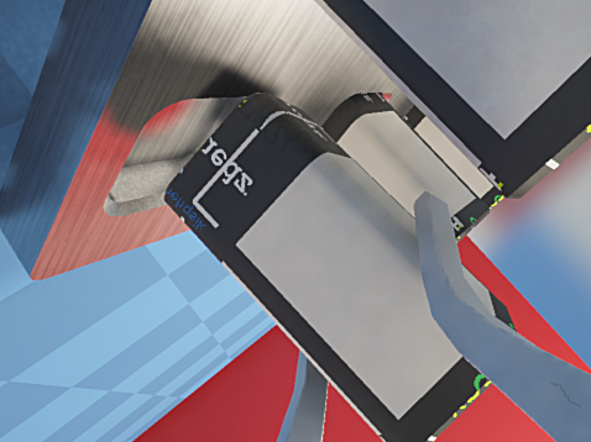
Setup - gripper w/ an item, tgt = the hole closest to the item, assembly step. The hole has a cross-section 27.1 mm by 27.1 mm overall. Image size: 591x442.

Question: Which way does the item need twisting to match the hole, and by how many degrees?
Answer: Counterclockwise, 21°
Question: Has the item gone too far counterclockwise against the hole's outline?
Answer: No
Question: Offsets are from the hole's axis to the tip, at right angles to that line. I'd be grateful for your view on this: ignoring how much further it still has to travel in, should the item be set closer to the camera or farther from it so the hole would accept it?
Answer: farther
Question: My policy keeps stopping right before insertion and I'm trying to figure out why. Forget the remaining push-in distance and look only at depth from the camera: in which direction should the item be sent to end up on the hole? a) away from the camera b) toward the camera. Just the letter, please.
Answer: a
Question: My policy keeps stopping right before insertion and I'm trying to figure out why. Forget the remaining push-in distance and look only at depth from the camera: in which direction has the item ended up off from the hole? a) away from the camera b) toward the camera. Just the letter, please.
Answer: b
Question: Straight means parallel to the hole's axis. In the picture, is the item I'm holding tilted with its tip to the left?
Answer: Yes
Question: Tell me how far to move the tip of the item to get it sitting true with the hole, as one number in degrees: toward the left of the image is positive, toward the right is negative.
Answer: -5°
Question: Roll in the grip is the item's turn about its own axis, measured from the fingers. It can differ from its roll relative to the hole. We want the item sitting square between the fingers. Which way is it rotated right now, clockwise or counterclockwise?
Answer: Right now it's rotated clockwise, by 21°.
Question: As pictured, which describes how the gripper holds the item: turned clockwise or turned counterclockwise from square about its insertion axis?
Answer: It's held turned clockwise from square.
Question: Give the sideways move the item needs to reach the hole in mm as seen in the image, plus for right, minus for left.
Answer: -7 mm
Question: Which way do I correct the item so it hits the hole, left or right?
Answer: left
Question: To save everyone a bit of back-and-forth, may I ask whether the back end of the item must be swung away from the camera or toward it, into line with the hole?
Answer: Toward
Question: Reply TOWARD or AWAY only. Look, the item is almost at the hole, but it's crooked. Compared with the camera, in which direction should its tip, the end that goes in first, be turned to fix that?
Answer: AWAY
